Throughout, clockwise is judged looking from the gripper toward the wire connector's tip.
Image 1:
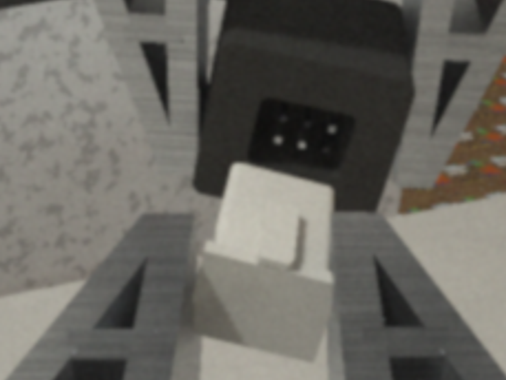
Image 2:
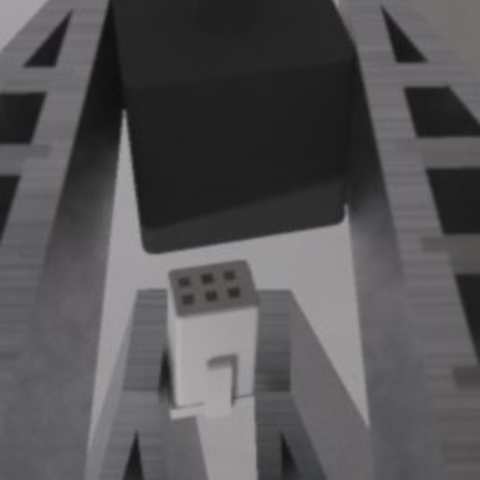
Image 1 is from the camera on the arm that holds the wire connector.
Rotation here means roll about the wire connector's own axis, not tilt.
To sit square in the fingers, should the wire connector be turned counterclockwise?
yes
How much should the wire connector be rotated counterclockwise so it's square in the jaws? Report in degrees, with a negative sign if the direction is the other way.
15
